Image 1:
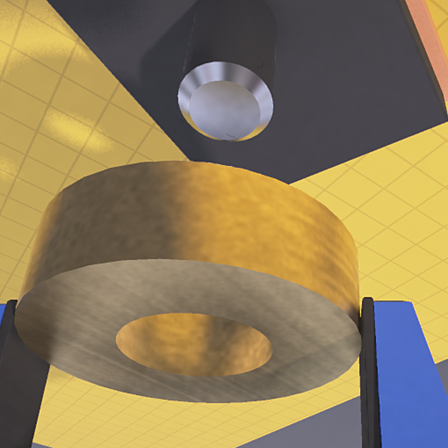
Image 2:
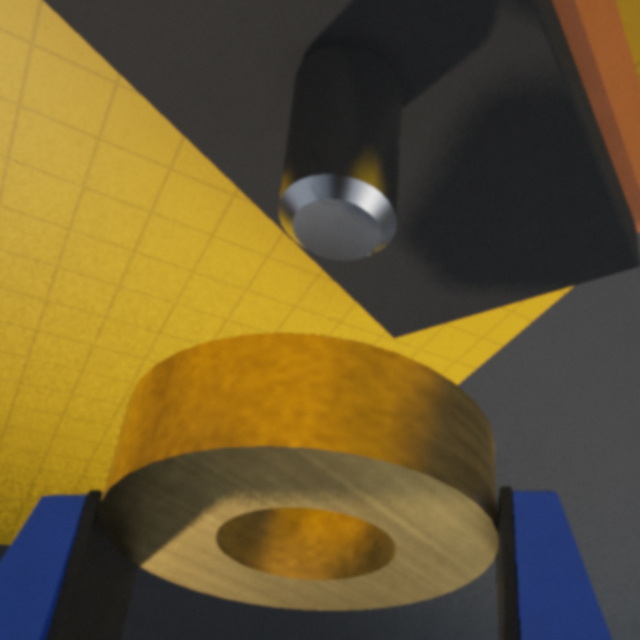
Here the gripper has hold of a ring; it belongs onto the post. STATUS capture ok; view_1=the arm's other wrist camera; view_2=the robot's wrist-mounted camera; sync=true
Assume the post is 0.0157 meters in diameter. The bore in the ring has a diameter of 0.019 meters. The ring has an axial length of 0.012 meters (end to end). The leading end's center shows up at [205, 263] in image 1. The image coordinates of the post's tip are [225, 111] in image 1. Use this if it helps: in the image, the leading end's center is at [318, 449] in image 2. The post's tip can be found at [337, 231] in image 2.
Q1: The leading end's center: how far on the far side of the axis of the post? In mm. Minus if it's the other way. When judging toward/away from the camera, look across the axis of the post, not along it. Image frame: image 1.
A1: 0
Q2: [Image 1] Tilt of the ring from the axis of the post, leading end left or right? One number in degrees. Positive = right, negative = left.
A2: -1
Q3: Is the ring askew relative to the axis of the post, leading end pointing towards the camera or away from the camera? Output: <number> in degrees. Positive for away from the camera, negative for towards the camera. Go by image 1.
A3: -7
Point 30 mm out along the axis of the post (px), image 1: [206, 249]
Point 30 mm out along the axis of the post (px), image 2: [319, 433]
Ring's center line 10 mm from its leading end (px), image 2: [309, 527]
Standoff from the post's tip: 32 mm
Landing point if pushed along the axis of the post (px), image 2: [337, 230]
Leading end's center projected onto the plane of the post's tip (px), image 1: [225, 112]
